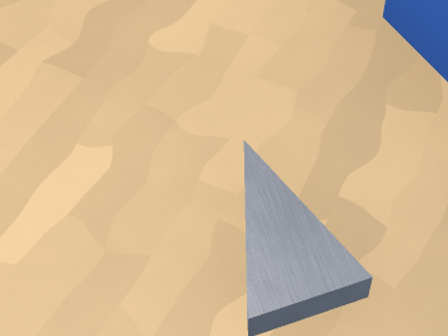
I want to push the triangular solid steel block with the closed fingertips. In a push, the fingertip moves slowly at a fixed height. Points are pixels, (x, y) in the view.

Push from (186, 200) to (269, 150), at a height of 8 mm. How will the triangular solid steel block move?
It slides, and turns clockwise by about 15° (seen from above).

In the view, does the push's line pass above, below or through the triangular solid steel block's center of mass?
Above it

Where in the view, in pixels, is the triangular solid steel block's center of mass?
(286, 250)
